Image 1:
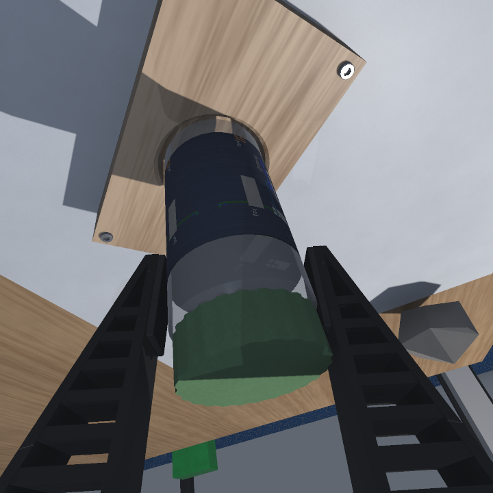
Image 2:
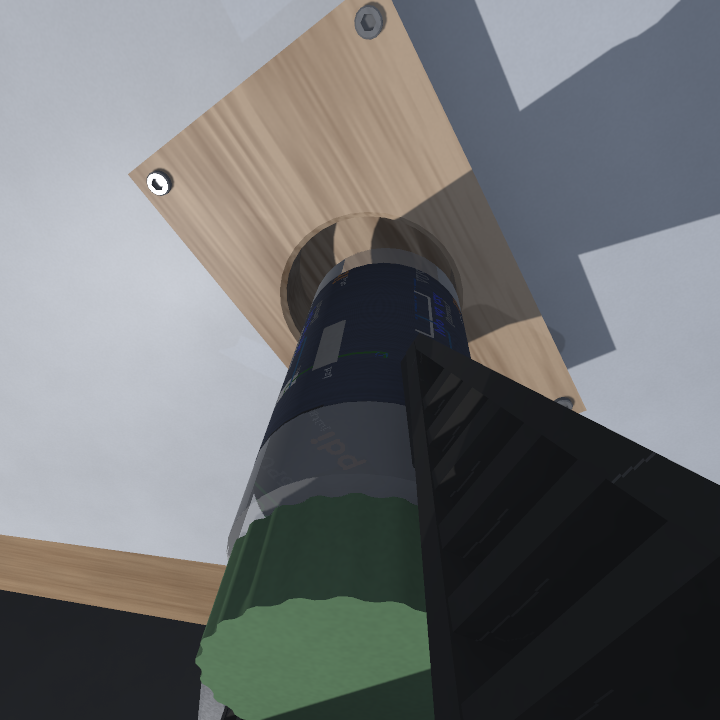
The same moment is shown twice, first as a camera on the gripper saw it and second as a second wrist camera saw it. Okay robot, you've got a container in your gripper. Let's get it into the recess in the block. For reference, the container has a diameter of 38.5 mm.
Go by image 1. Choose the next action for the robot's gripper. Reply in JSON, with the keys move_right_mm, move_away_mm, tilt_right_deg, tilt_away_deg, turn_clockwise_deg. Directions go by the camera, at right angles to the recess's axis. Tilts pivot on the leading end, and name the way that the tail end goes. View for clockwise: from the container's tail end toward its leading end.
{"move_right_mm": -0.5, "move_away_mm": 4.9, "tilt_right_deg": 0, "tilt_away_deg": 0, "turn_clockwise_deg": 0}
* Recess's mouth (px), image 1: (213,169)
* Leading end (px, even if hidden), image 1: (213,162)
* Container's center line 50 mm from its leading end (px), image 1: (231,253)
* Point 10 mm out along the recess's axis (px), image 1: (216,184)
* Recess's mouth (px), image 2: (370,303)
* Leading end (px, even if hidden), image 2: (385,315)
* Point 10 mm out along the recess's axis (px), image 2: (367,321)
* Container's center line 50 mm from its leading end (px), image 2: (376,448)
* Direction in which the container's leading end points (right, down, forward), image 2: [0.08, -0.55, 0.83]
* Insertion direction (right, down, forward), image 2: [0.08, -0.55, 0.83]
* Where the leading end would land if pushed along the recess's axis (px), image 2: (386,312)
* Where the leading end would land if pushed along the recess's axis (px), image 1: (212,159)
